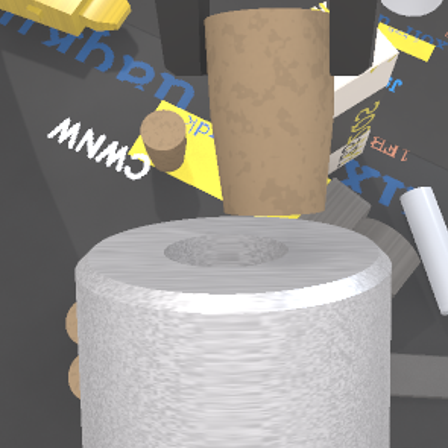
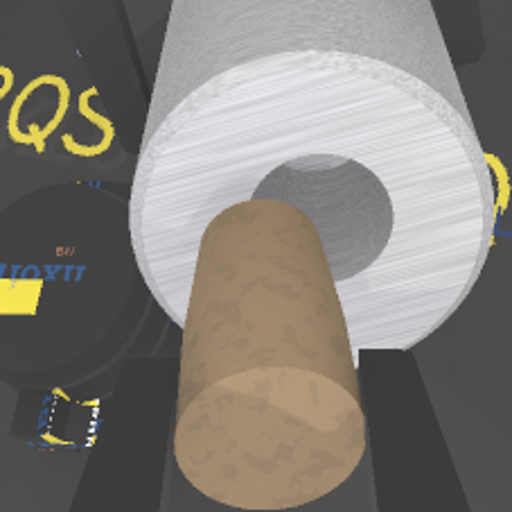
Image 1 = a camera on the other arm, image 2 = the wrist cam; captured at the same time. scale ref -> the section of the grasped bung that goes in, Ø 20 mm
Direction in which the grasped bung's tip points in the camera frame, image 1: [0.03, 1.00, 0.00]
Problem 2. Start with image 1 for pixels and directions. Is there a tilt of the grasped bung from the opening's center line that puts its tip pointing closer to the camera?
Yes
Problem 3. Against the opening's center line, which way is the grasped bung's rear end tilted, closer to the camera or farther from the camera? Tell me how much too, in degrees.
7° farther
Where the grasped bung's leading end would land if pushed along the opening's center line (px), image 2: (260, 219)
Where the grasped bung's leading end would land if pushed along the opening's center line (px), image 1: (274, 252)
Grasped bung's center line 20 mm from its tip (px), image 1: (271, 87)
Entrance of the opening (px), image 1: (226, 249)
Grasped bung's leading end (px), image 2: (260, 248)
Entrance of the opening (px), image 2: (320, 219)
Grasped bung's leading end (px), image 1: (274, 211)
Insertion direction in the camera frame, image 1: [0.01, 0.99, 0.13]
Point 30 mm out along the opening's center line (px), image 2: (330, 363)
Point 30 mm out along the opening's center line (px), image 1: (223, 68)
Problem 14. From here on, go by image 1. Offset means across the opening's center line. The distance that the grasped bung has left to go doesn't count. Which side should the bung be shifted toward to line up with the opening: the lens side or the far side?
the far side
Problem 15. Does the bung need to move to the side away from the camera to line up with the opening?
Yes
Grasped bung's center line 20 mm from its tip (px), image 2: (266, 362)
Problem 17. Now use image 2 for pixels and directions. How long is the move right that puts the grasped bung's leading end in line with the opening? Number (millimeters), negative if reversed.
8.4
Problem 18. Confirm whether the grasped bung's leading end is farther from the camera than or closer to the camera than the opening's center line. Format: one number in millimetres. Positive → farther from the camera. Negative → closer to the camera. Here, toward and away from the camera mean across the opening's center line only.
-0.3
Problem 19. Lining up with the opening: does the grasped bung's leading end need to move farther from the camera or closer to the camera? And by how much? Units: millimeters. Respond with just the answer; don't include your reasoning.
0.3 mm farther
